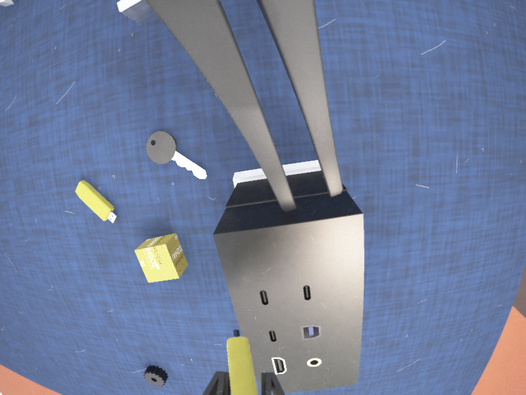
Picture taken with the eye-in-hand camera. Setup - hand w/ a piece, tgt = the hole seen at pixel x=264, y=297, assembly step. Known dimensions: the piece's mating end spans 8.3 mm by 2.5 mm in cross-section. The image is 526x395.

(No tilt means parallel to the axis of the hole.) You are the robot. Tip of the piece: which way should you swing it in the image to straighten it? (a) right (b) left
a
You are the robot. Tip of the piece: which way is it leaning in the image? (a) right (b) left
b
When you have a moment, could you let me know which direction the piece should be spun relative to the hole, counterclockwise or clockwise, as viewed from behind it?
Counterclockwise
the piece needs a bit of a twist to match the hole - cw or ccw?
ccw
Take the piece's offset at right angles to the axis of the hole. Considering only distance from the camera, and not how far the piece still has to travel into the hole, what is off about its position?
It is too far from the camera
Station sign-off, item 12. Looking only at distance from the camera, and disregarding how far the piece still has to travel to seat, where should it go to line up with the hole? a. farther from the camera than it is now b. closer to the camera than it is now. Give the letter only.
b
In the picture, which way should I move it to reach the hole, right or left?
right
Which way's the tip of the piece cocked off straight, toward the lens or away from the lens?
Away
